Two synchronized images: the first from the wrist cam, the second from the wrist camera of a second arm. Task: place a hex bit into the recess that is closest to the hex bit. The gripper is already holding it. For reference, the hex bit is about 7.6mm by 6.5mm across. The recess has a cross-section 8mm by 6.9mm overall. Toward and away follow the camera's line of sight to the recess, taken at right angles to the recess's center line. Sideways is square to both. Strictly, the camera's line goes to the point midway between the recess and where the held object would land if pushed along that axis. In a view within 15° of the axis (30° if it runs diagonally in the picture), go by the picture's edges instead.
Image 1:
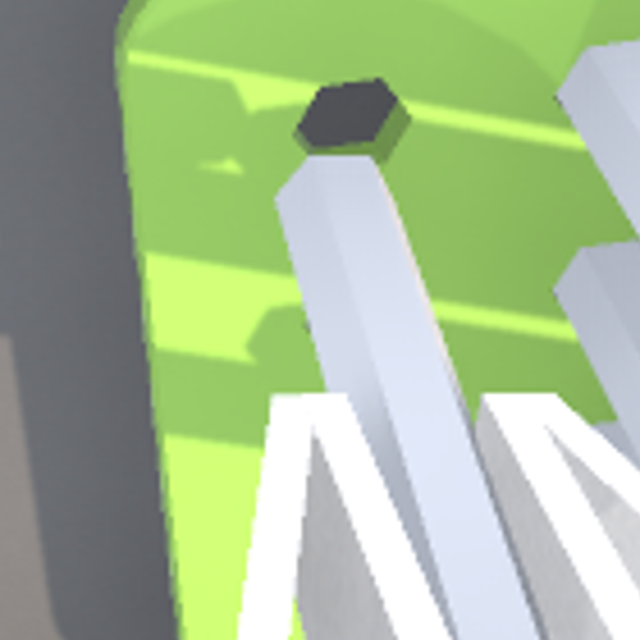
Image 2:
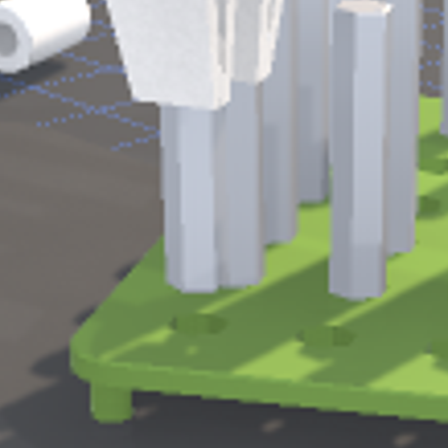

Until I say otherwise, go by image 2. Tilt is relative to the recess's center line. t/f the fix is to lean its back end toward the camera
false

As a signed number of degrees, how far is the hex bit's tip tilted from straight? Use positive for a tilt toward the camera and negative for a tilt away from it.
-2.2°

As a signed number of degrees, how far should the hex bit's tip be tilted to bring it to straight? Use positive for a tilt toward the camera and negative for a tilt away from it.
+2.2°

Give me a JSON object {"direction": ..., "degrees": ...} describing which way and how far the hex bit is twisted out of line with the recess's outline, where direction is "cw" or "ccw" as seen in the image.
{"direction": "cw", "degrees": 9.5}

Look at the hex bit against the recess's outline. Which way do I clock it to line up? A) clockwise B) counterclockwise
B

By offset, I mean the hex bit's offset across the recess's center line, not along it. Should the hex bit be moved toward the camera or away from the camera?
away from the camera
